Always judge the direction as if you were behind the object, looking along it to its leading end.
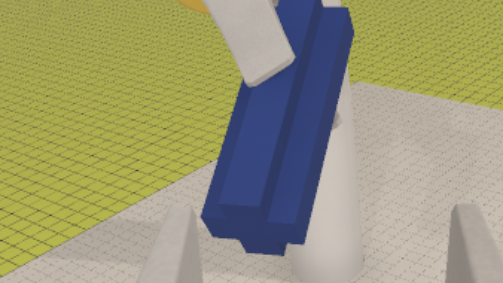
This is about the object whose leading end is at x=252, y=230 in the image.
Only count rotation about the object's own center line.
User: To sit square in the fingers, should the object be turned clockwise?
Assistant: yes
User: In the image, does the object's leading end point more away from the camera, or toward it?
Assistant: toward
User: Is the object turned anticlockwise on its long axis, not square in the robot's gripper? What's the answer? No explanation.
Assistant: yes
